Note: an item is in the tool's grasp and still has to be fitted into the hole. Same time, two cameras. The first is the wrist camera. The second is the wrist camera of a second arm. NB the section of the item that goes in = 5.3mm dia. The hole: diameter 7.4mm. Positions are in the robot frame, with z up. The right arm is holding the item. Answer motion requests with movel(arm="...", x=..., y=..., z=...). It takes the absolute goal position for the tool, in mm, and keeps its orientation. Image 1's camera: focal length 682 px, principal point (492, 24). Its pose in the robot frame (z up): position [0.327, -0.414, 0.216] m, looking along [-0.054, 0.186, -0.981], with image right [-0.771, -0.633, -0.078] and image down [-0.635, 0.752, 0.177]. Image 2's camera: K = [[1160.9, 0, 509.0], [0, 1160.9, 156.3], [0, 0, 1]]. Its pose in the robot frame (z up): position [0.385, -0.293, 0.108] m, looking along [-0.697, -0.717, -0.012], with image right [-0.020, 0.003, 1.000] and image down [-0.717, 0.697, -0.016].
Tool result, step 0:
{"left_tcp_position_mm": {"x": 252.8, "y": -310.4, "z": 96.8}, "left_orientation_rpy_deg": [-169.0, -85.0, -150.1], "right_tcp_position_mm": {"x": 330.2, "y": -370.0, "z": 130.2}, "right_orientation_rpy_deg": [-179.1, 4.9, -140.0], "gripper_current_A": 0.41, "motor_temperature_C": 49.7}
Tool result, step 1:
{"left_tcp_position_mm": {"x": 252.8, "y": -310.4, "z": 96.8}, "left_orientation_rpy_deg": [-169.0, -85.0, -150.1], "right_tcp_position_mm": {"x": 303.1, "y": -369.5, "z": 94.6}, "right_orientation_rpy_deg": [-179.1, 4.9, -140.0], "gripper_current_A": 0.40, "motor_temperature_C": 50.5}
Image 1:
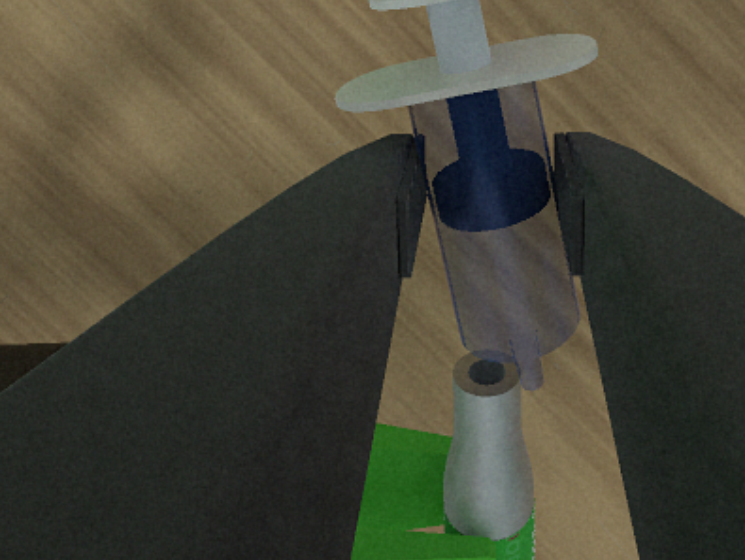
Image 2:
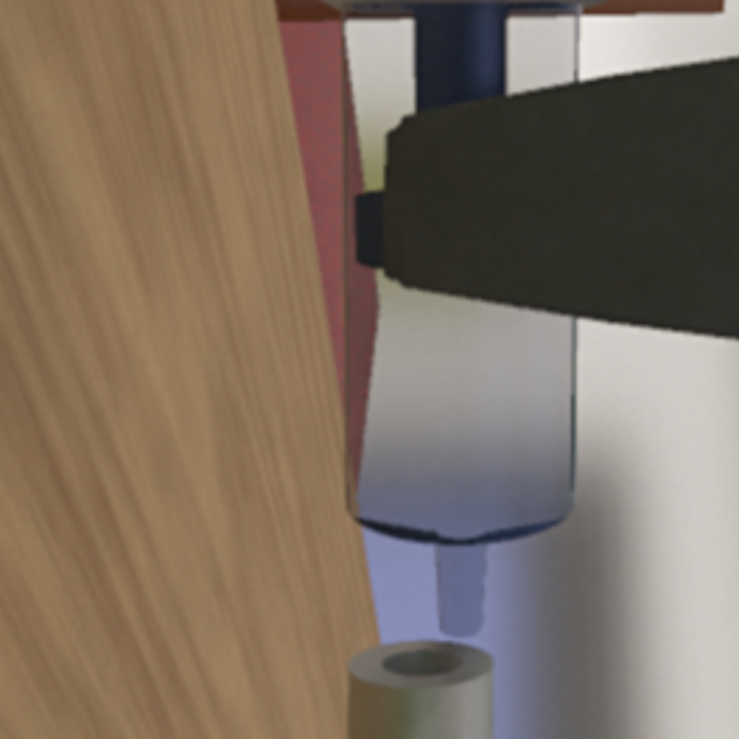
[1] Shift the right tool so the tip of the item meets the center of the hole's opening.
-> movel(arm="right", x=309.7, y=-363.3, z=91.5)
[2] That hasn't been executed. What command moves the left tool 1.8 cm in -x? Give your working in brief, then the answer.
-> Now at {"x": 252.8, "y": -310.4, "z": 96.8}
Move by {"x": -18.0, "y": 0.0, "z": 0.0}
x: 252.8 - 18.0 = 234.8
y: -310.4 + 0.0 = -310.4
z: 96.8 + 0.0 = 96.8
=> movel(arm="left", x=234.8, y=-310.4, z=96.8)
